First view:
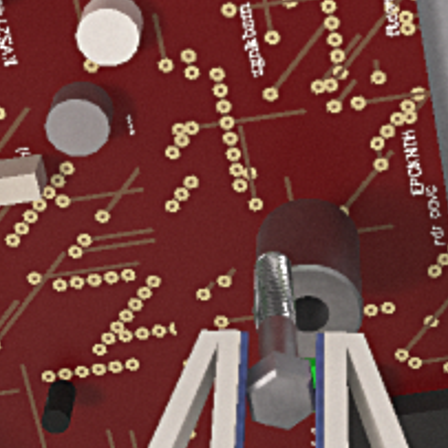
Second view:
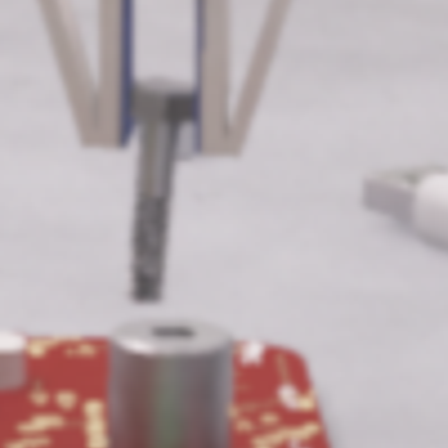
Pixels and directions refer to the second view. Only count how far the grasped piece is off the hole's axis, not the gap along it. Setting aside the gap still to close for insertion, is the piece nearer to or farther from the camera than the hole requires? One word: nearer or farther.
farther
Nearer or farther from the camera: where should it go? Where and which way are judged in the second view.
nearer
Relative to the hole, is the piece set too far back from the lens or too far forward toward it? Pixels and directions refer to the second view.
Too far back from the lens, 7.3 mm.
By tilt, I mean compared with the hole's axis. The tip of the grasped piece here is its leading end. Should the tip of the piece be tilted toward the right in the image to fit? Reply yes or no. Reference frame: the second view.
yes
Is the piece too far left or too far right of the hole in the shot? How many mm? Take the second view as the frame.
Left, 2.9 mm
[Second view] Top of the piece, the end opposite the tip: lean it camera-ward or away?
Away
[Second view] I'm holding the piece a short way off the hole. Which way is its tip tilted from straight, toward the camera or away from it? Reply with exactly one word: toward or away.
away
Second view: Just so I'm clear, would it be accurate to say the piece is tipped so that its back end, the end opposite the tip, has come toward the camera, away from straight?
Yes
